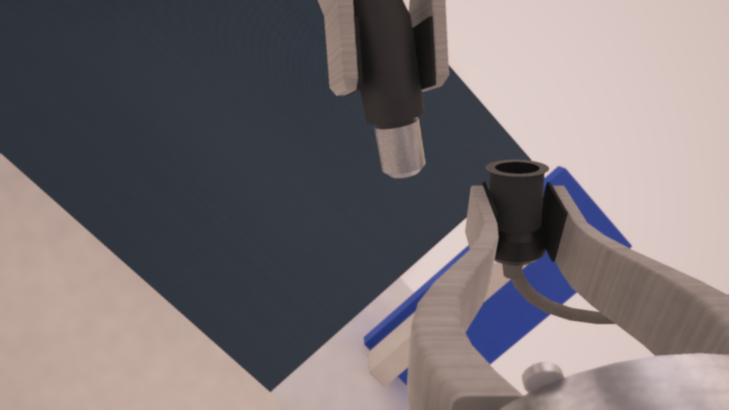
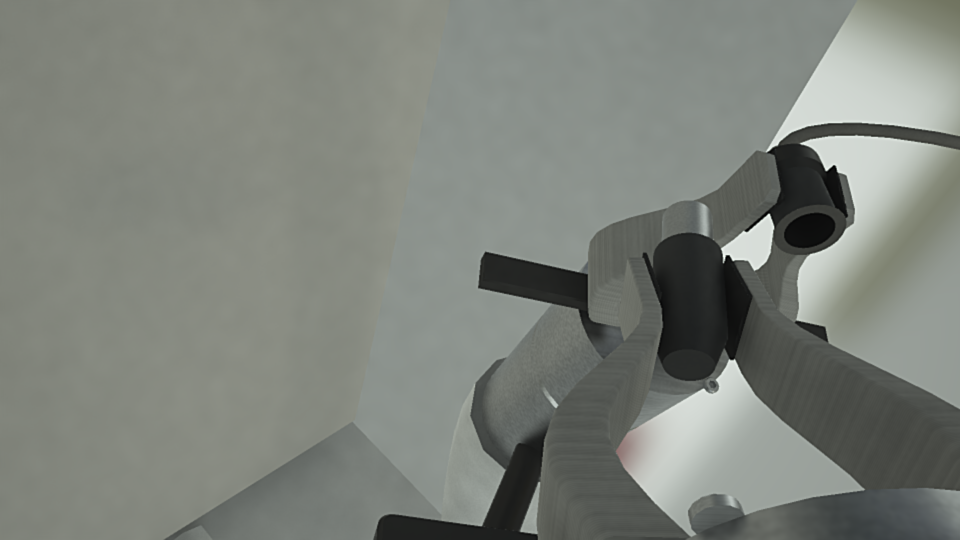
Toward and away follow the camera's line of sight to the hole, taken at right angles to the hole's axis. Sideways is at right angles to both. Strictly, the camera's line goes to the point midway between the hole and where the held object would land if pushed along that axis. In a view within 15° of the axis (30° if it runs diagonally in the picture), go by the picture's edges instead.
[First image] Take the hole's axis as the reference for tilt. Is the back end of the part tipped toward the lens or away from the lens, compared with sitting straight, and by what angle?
Toward the lens, 3°

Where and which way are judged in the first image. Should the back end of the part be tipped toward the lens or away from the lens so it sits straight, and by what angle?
Away from the lens, 3°

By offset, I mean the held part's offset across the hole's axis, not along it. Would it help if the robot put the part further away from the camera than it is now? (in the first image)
Yes

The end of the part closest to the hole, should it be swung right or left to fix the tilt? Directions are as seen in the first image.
It should be swung left.

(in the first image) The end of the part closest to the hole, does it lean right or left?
It leans right.

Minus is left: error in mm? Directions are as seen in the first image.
-27 mm
